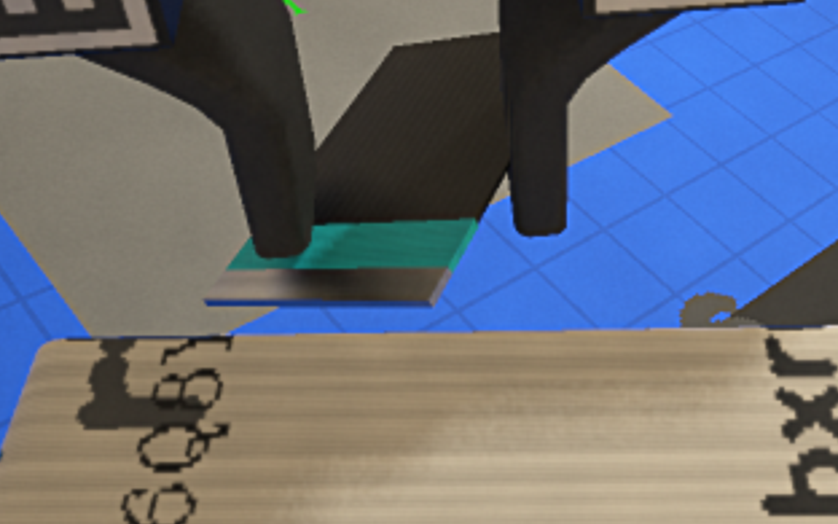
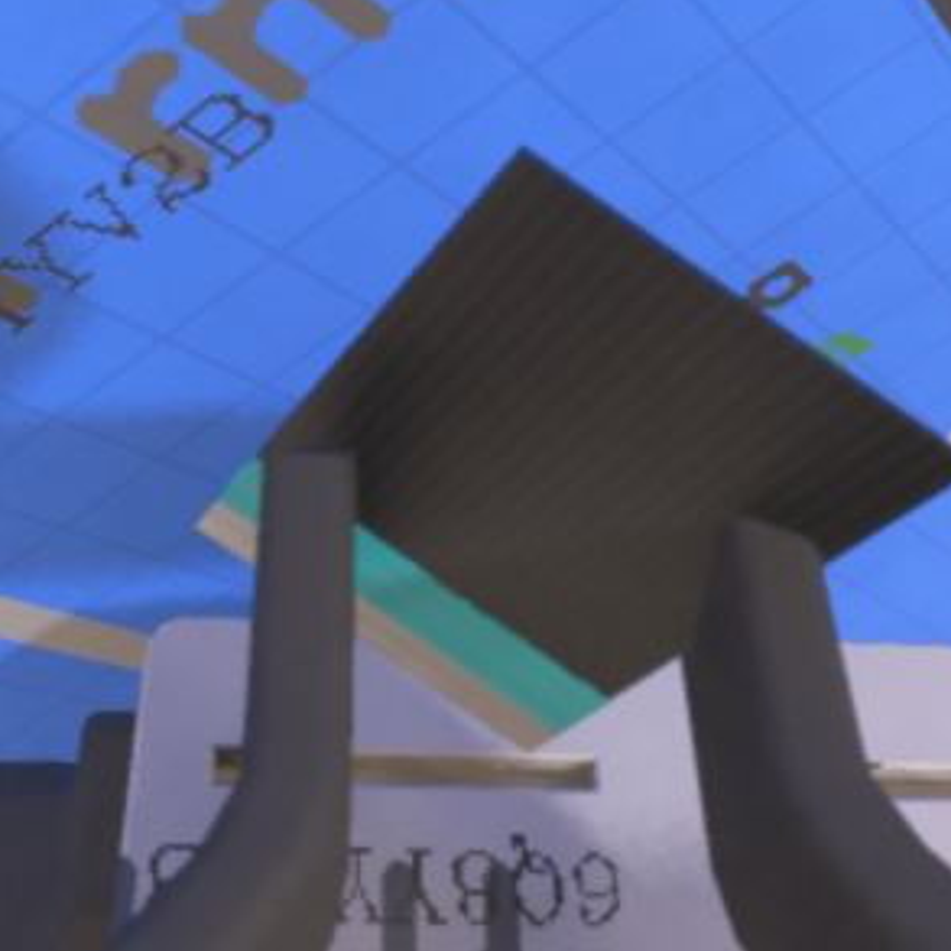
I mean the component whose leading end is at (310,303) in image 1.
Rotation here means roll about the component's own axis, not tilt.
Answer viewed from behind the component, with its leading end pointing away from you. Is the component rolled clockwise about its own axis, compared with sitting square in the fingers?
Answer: Yes

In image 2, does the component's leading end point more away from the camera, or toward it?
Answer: Away

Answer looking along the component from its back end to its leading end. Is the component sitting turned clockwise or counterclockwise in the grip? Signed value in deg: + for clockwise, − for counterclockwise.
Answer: 23

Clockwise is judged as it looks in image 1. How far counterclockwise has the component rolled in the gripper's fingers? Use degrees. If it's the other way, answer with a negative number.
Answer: 23

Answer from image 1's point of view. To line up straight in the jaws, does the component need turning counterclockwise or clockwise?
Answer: Clockwise
